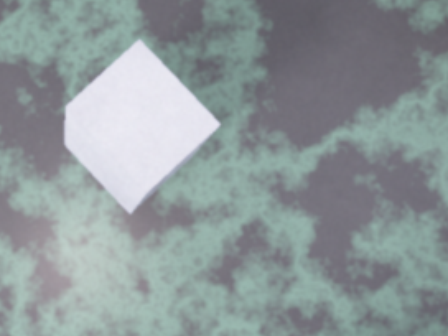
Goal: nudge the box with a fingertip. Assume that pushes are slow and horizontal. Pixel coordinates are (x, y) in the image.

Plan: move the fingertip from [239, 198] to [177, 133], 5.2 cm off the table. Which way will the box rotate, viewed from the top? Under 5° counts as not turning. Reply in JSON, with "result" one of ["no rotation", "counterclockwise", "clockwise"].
{"result": "counterclockwise"}
